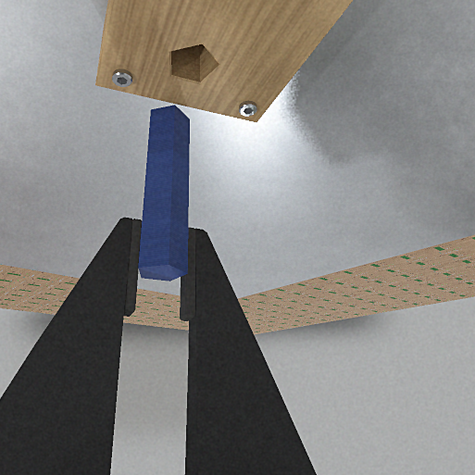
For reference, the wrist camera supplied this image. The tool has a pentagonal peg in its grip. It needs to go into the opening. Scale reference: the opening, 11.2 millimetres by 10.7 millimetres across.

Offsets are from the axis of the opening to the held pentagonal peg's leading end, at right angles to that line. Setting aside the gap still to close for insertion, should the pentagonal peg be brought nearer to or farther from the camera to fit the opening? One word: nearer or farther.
nearer
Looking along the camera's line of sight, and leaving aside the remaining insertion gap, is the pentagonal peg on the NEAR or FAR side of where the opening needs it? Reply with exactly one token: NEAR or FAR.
FAR
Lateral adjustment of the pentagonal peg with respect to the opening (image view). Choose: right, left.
Right
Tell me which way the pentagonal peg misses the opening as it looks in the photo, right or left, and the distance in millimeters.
Left, 5.6 millimeters
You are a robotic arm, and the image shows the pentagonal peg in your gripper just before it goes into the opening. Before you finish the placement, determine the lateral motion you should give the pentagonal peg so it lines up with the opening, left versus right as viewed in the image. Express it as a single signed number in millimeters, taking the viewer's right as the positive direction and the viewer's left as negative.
+5.6 mm
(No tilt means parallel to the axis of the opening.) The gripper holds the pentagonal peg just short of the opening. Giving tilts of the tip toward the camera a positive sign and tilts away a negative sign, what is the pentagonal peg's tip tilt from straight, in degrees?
-3°
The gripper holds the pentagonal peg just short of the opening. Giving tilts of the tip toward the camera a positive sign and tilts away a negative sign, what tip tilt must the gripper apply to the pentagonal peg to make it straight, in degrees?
+3°
